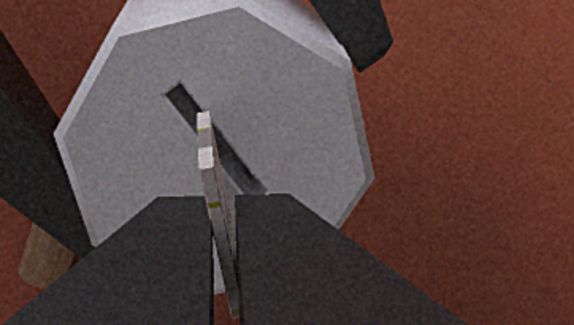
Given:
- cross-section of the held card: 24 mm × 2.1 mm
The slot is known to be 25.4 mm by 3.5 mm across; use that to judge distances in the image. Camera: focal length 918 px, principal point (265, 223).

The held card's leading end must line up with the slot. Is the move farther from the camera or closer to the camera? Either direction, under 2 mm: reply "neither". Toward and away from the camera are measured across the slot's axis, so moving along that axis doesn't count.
Closer
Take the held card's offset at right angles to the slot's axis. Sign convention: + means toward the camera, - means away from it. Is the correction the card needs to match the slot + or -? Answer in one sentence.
The correction is +.
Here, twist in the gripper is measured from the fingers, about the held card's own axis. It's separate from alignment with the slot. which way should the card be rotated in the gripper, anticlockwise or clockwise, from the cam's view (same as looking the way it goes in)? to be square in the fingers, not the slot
clockwise
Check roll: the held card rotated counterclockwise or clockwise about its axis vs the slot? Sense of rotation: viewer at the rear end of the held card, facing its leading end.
Clockwise
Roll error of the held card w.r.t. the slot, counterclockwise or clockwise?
Clockwise
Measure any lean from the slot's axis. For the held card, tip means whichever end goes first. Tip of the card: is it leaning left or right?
Left.
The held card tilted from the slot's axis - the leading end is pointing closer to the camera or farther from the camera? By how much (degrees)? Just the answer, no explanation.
2° farther
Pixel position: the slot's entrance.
(216, 145)
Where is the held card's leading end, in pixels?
(216, 176)
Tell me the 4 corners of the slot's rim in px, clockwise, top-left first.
(164, 95), (180, 83), (267, 193), (251, 204)
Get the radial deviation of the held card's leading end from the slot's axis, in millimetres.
5
